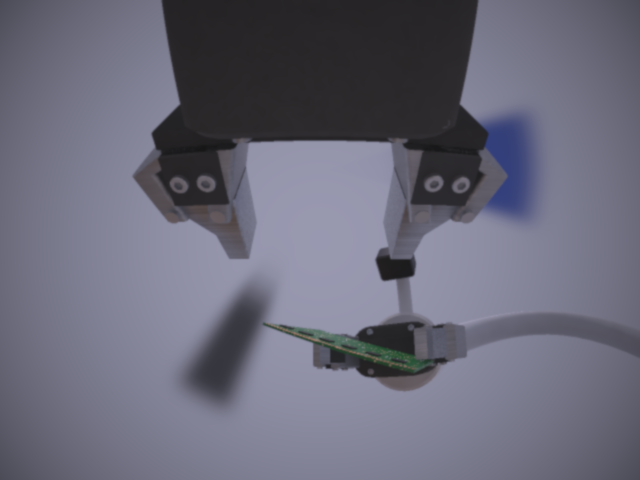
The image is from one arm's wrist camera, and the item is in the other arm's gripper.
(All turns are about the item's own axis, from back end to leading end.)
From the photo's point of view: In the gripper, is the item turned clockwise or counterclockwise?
Clockwise
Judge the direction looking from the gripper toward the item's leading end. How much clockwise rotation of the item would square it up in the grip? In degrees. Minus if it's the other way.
18
